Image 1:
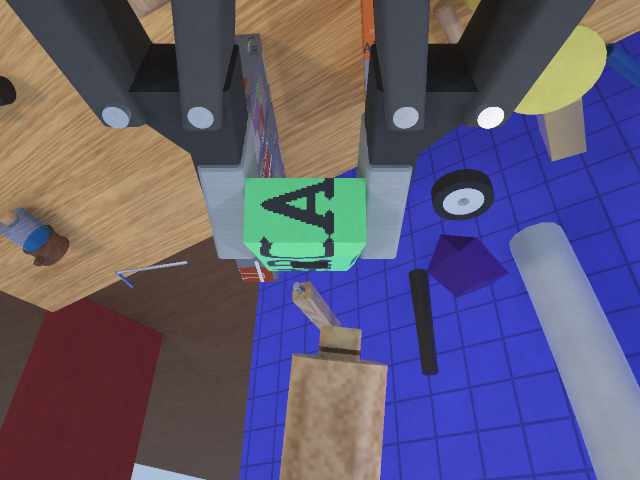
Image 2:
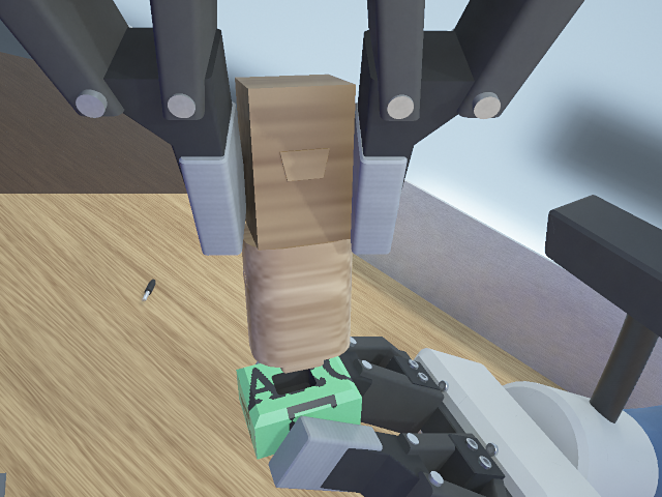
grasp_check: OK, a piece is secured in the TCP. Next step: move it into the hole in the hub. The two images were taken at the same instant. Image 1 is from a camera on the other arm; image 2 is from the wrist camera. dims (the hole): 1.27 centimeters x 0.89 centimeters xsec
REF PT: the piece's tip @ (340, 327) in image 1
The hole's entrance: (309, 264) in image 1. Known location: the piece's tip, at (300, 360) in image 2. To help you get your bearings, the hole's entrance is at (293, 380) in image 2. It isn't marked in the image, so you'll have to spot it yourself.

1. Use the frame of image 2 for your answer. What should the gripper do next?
Swing the piece's tail end 6° toward the camera, pivoting on its tip. Roll it 4° counterclockwise, as seen from its tail end. Shift the piece 2 mm left and 7 mm away from the camera. Then guide it straight in.

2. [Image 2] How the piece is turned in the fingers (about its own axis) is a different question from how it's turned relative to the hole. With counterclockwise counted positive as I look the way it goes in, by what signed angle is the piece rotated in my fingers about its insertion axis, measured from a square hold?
15°
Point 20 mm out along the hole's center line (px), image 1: (309, 350)
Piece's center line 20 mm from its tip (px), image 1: (332, 417)
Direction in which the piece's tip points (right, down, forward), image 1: [0.10, -0.97, 0.20]
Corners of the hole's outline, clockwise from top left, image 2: (270, 375), (308, 365), (317, 385), (278, 395)
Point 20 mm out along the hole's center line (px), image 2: (292, 330)
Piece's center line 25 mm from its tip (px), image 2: (297, 284)
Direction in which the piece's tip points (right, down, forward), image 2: [0.00, 0.91, 0.42]
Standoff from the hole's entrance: 15 mm
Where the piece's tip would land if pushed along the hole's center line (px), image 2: (300, 397)
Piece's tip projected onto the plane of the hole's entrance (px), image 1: (339, 265)
